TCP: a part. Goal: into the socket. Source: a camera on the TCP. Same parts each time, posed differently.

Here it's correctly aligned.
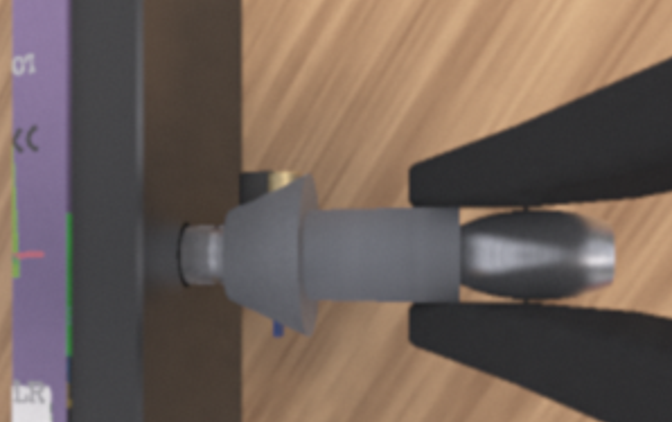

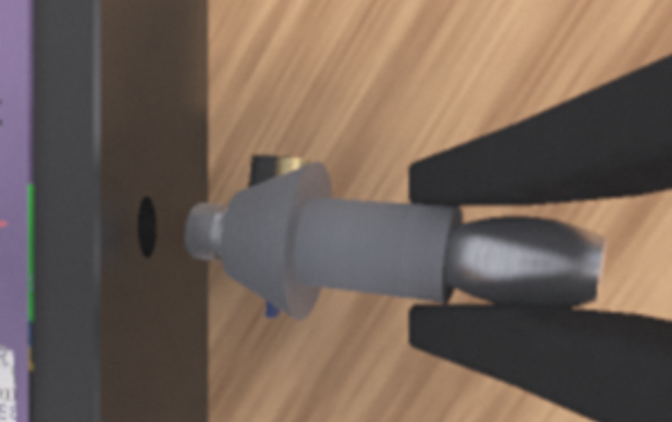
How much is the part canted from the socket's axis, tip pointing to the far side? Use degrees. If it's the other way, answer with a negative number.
9
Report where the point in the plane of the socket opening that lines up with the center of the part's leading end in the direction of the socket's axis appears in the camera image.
(154, 231)
